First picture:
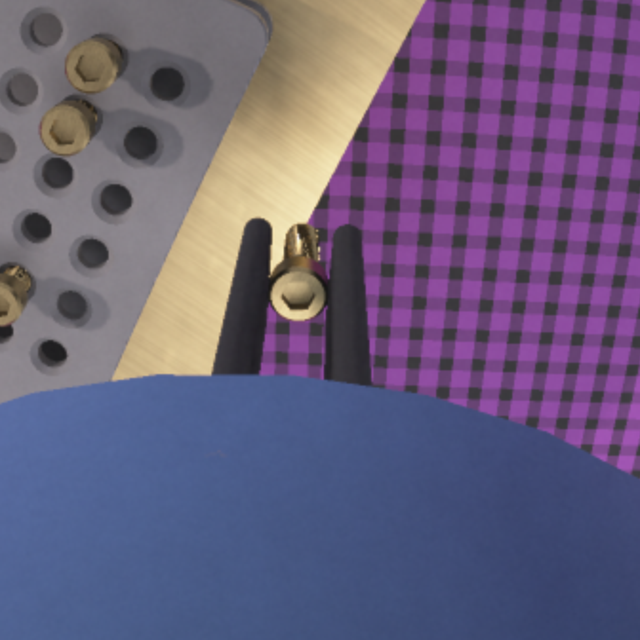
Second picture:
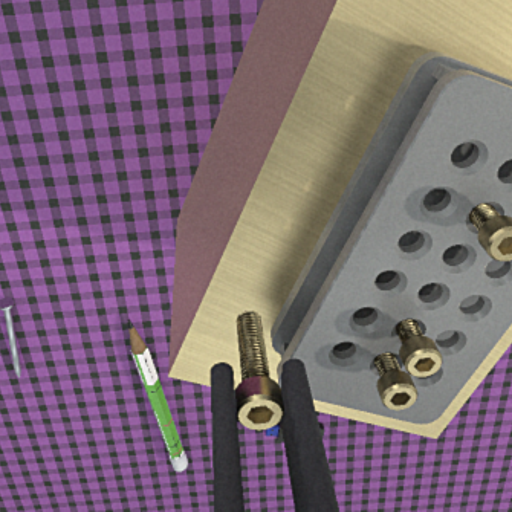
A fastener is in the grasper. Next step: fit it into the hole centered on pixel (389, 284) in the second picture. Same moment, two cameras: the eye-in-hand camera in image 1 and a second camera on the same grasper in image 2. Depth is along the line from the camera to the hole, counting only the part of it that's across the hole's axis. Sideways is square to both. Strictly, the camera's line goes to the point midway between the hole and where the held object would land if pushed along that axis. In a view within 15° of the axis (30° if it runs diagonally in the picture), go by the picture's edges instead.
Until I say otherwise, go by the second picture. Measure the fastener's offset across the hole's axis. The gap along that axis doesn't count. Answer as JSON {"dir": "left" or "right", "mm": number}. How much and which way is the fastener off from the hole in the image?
{"dir": "left", "mm": 34.3}

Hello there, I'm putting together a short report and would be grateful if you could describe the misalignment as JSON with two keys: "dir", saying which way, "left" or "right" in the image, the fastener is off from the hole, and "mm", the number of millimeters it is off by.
{"dir": "left", "mm": 34.3}

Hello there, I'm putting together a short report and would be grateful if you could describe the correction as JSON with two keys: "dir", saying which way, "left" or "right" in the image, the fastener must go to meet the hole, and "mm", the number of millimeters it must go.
{"dir": "right", "mm": 34.3}
